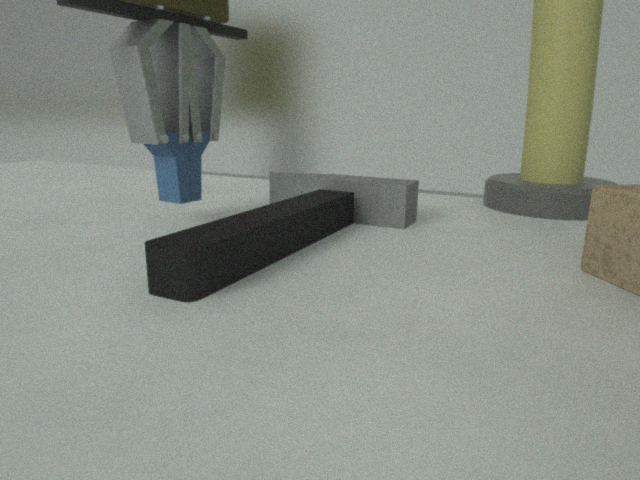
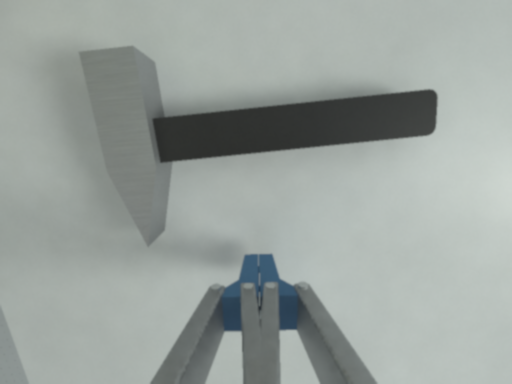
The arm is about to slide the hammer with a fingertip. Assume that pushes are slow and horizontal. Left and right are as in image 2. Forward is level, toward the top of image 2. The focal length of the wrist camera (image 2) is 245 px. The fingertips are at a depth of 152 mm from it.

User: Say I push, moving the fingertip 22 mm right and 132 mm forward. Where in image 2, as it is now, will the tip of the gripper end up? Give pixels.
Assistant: (303, 31)

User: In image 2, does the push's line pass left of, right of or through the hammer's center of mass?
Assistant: Right of it

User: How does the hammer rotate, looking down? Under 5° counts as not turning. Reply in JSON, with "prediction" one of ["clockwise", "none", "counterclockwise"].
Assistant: {"prediction": "counterclockwise"}

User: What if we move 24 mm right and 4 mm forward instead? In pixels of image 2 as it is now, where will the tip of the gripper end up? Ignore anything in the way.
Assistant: (297, 261)

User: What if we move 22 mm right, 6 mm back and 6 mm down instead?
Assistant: (292, 271)

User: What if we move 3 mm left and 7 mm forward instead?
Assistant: (253, 257)
